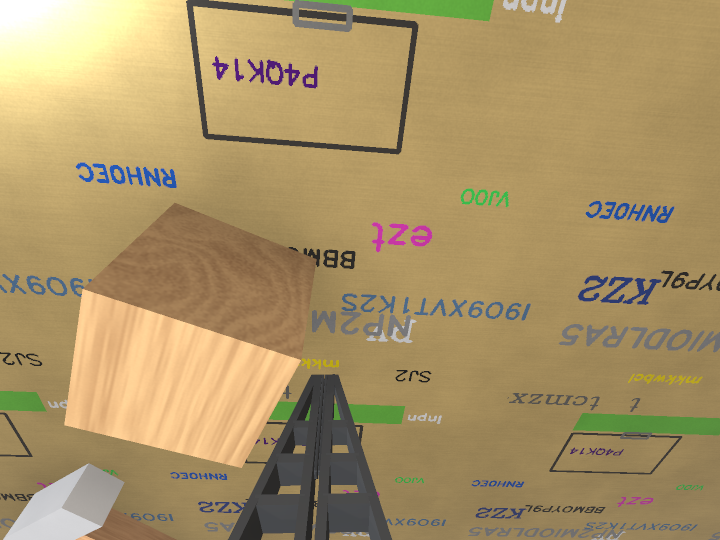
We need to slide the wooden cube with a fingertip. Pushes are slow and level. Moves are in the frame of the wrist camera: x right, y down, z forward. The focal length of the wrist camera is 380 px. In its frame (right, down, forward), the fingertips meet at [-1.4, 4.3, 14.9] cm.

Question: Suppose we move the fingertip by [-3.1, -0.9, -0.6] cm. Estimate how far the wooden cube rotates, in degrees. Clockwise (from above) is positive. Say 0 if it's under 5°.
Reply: 17

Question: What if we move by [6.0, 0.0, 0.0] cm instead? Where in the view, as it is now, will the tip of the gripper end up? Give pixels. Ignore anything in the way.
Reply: [478, 378]

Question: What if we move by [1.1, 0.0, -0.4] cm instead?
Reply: [352, 381]

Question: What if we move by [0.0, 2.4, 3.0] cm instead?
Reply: [330, 410]

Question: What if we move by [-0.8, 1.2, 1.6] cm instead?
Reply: [310, 395]

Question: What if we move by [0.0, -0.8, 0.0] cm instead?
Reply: [325, 358]

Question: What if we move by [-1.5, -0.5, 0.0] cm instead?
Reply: [287, 364]
